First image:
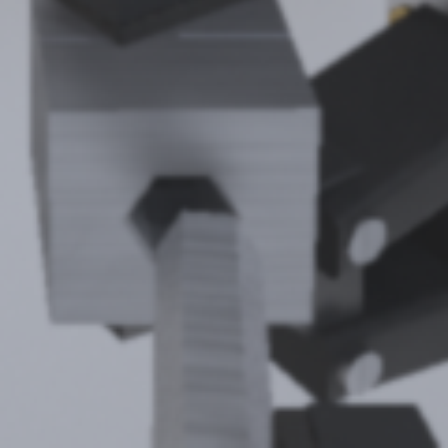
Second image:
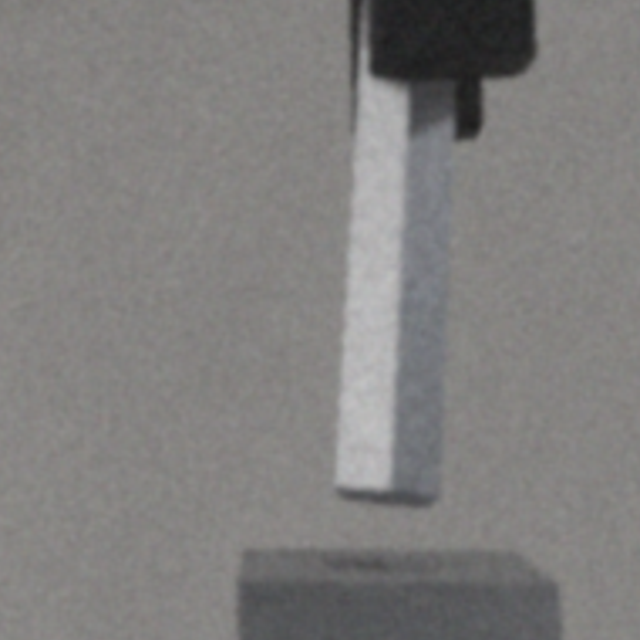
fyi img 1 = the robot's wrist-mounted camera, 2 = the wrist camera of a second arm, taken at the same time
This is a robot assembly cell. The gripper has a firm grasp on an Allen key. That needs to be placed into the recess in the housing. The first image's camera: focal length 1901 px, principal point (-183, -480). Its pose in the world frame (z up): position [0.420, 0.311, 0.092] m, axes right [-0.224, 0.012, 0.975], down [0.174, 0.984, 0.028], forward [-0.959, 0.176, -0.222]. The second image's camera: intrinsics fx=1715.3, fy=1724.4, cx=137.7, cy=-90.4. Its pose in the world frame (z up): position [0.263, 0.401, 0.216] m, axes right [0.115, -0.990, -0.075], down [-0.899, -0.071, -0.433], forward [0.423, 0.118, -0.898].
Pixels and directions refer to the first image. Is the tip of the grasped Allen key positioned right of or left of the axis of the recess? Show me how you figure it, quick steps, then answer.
Tip at (207, 251), recess at (182, 219)
Gap along the axis ≈ 4.2 mm
Pushed straight in, it lands at (199, 218)
Its miss has a component of 17.4 px right
Scale that way ≈ 12.33 px/mm
Offset = 17.4 / 12.33 = 1.4 mm
Final answer: right
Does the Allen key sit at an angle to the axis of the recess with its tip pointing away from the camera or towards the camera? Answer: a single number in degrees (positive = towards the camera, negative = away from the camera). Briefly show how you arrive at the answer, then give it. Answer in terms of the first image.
Tip at (207, 251)
20 mm back along its center line: (212, 411)
If it were straight, that would be at (253, 436)
The difference has a component of 29.5 px towards the camera
At about 12.06 px/mm, that's 29.5 / 12.06 = 2.4 mm
Its back end leans asin(2.4 / 20) = 7° that way, so its tip points away from the camera
Final answer: -7
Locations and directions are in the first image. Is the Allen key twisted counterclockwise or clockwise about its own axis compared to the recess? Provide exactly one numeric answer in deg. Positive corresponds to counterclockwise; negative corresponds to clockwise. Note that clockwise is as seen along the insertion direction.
-1
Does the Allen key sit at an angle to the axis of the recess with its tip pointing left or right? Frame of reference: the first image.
right
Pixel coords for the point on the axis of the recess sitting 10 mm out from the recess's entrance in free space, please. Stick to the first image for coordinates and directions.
(201, 300)
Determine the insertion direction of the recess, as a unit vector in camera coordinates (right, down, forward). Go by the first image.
[0.04, -0.27, 0.96]
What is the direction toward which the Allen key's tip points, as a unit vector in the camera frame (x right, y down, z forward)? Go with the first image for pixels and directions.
[0.18, -0.18, 0.97]
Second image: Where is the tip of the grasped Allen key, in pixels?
(385, 501)
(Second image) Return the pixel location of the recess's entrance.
(386, 564)
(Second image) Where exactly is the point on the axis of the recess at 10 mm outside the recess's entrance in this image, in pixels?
(381, 413)
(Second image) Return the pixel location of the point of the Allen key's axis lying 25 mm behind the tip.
(402, 149)
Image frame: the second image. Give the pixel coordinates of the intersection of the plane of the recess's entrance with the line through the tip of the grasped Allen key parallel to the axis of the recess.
(388, 566)
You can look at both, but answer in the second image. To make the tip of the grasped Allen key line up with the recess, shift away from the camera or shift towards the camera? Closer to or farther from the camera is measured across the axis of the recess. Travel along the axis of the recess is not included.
away
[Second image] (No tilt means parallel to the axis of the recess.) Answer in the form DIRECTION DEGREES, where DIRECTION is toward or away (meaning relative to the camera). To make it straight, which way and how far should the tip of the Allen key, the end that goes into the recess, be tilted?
away 8
